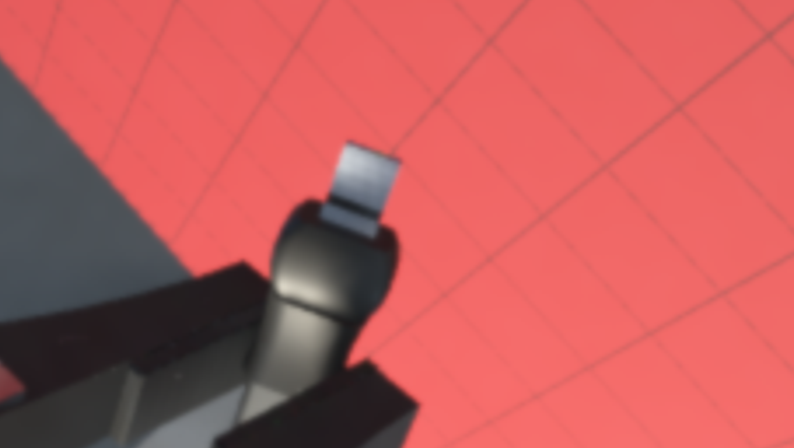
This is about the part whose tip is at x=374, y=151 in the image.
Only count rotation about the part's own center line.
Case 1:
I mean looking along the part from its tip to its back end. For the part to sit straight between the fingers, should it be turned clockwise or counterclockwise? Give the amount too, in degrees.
Clockwise, 29°
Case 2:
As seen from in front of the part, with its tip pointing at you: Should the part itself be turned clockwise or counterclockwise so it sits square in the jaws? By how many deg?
Clockwise, 29°
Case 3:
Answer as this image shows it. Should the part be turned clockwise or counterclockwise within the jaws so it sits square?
Clockwise
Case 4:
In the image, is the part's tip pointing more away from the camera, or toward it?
Toward
